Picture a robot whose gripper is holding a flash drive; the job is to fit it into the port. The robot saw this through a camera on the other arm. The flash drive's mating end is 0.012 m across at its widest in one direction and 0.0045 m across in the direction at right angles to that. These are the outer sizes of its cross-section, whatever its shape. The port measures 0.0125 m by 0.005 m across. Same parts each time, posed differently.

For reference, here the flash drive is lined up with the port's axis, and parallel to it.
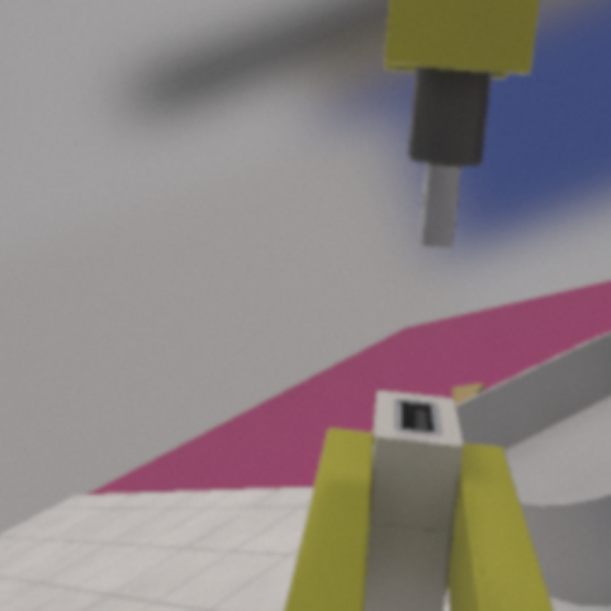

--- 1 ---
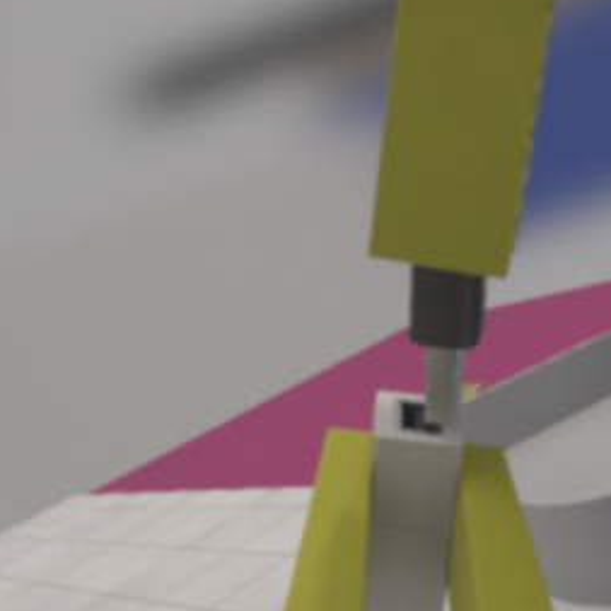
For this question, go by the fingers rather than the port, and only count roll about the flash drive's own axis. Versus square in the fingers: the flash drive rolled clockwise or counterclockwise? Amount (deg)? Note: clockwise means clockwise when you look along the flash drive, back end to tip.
0 deg

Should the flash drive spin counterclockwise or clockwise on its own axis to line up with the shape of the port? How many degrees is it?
11 deg counterclockwise

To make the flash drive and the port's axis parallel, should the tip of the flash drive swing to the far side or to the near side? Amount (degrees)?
0 deg

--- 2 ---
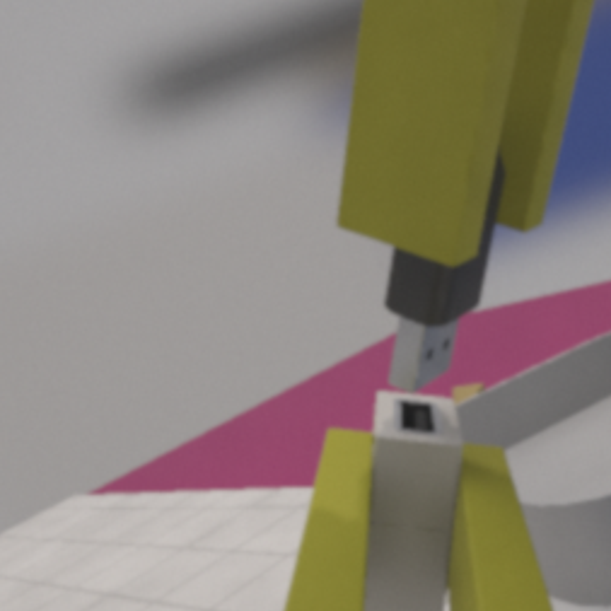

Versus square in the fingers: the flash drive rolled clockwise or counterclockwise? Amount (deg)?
0 deg

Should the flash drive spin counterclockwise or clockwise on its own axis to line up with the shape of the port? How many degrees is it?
30 deg counterclockwise

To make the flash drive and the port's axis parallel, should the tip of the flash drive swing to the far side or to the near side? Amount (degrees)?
9 deg to the near side

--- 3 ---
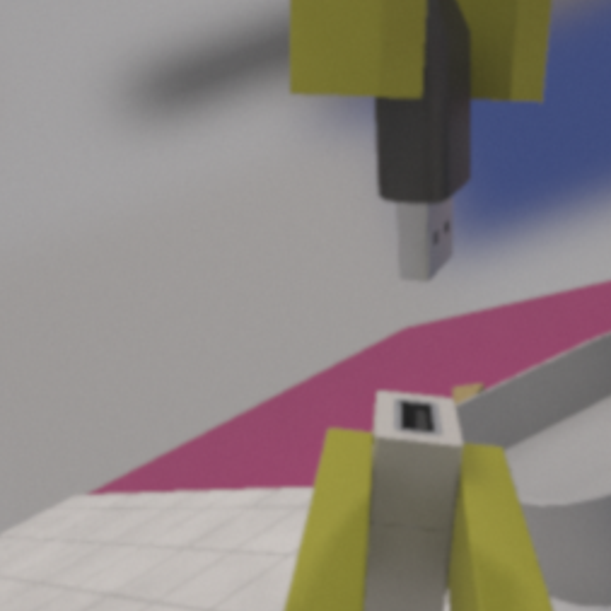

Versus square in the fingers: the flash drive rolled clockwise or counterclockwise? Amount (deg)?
27 deg counterclockwise

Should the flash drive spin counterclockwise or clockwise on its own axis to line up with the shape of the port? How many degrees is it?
21 deg counterclockwise

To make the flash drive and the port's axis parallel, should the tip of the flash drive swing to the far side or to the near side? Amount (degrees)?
10 deg to the near side

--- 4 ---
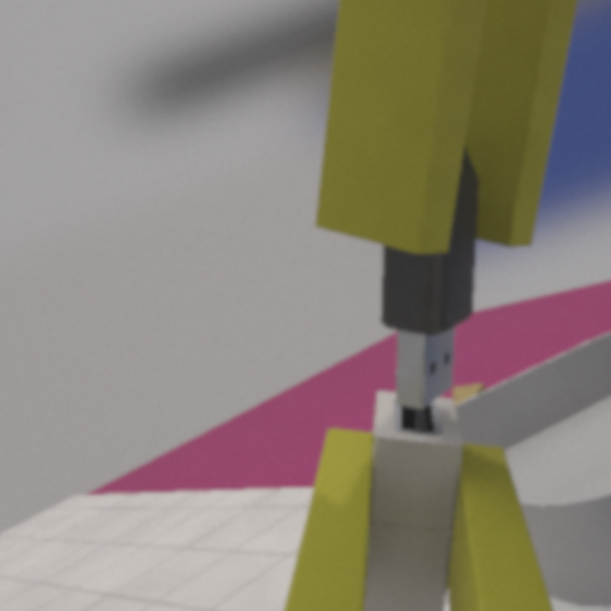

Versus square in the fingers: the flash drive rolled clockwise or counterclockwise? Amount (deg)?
11 deg counterclockwise

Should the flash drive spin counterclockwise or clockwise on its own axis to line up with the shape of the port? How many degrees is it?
26 deg counterclockwise

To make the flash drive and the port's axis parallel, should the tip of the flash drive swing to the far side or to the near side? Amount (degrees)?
1 deg to the near side

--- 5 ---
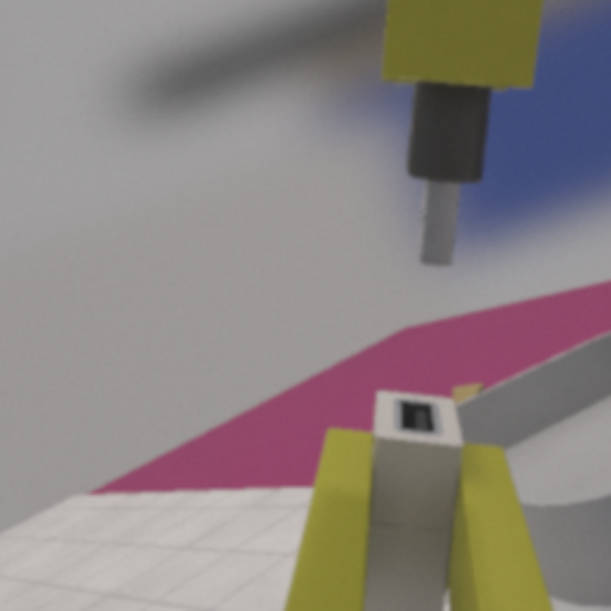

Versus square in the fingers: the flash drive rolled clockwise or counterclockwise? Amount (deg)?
0 deg

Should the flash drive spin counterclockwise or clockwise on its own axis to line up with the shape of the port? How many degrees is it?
0 deg

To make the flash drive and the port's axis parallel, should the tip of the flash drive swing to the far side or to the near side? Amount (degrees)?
0 deg

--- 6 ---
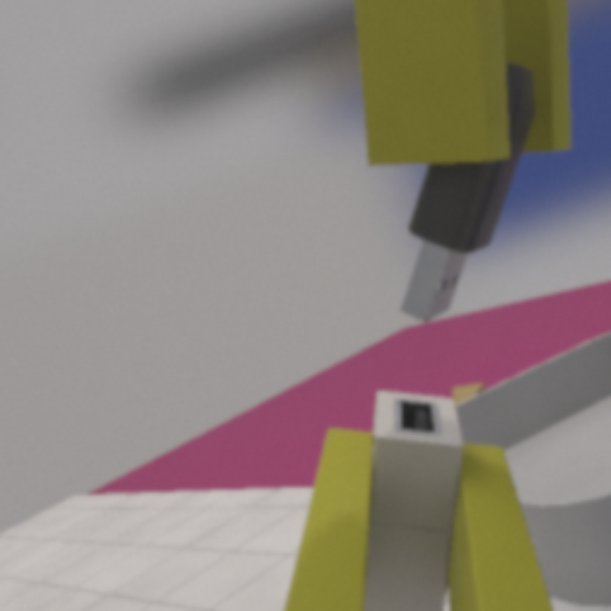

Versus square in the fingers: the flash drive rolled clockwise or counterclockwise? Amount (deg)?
9 deg counterclockwise

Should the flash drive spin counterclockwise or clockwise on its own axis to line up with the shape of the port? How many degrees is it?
21 deg counterclockwise

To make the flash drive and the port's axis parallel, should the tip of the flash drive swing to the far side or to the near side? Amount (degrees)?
2 deg to the near side

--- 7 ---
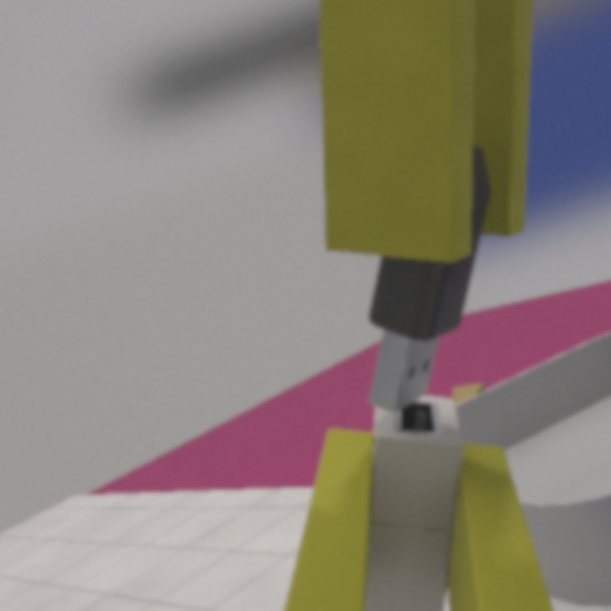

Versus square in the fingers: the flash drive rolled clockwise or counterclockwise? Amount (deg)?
0 deg

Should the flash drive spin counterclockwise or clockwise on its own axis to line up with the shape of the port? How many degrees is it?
25 deg counterclockwise

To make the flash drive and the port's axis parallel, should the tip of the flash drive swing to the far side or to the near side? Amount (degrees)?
1 deg to the near side
